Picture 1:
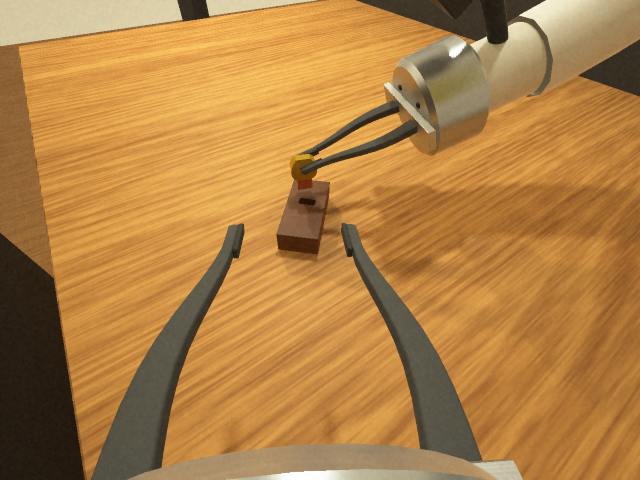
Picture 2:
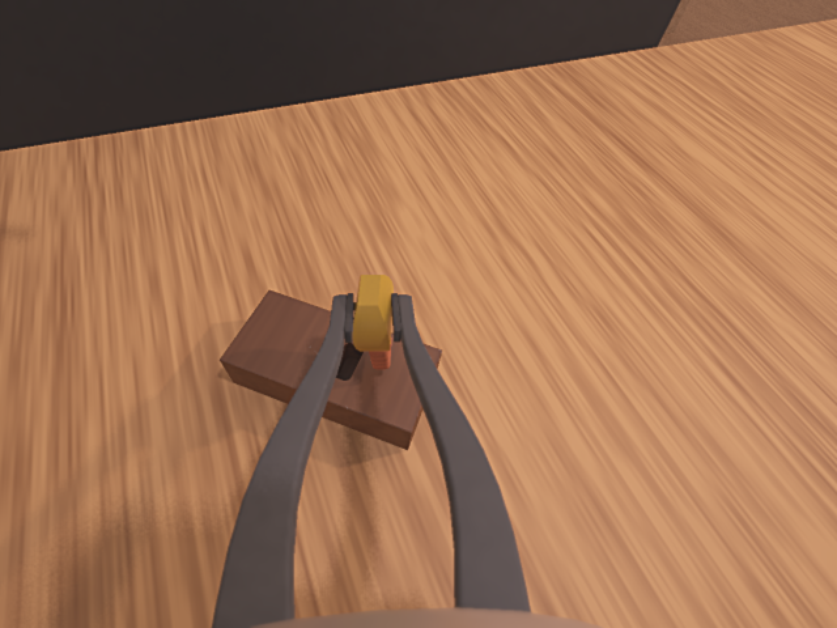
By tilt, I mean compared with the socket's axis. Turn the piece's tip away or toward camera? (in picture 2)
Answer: away

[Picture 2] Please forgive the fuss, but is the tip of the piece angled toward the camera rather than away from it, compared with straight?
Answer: Yes

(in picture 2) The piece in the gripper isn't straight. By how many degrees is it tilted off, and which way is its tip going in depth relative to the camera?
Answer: 3.9°, tip toward the camera

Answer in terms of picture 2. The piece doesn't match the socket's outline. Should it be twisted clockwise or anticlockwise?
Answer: clockwise

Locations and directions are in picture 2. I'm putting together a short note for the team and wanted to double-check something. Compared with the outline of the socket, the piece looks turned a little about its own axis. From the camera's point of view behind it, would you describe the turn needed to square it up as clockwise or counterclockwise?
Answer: Clockwise

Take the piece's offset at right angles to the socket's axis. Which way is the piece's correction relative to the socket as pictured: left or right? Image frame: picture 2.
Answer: Left

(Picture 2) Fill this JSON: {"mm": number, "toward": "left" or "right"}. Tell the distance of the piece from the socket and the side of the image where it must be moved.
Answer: {"mm": 14, "toward": "left"}

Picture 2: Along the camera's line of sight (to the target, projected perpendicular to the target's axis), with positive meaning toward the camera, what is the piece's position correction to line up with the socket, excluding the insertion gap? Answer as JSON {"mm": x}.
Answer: {"mm": -1}

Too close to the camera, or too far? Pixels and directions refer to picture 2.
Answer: Too close.

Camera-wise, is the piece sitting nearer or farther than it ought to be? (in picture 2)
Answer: nearer

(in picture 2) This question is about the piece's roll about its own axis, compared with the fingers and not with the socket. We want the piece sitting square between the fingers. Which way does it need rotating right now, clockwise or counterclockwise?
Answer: It needs rotating counterclockwise, by 4.9°.

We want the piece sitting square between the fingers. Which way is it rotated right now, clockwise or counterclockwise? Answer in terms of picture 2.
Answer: Right now it's rotated clockwise, by 4.9°.

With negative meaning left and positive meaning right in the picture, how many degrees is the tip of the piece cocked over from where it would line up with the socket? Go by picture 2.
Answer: 6.9°

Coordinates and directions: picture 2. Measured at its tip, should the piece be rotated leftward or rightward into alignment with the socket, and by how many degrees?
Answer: Leftward, 6.9°
